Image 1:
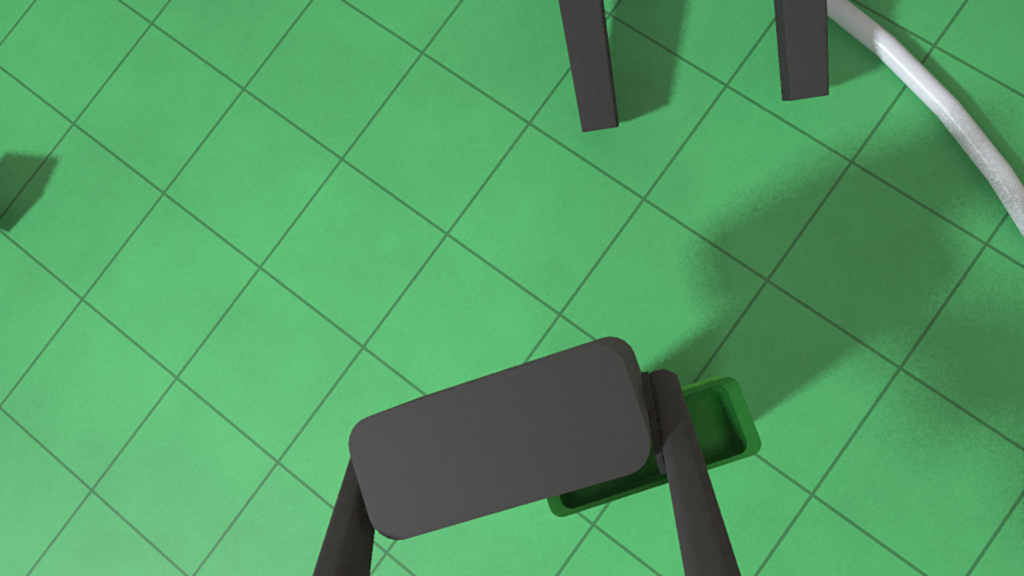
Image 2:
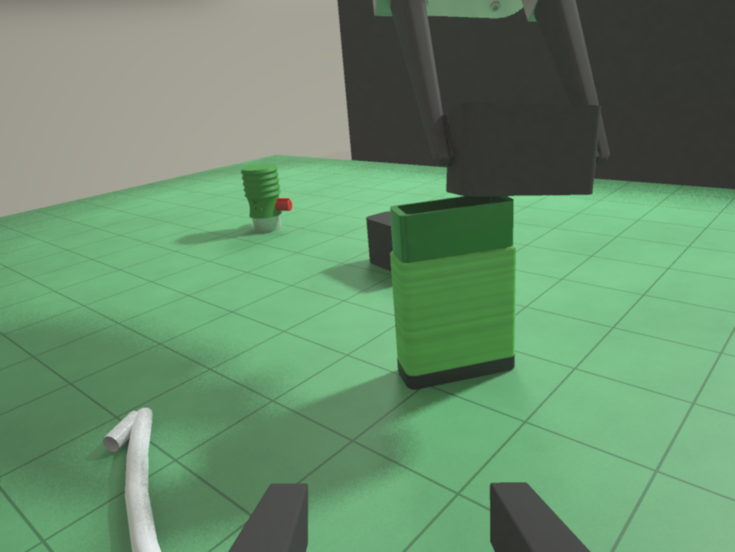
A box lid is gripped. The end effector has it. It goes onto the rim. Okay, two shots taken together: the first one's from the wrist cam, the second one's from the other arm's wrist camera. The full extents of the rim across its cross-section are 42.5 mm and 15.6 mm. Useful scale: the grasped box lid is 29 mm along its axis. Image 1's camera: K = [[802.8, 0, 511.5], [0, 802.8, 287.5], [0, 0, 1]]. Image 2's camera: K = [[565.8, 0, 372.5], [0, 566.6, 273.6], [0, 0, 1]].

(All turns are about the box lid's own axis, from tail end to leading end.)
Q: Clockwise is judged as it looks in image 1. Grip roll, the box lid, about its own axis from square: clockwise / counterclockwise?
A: counterclockwise
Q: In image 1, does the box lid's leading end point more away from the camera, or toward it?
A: away
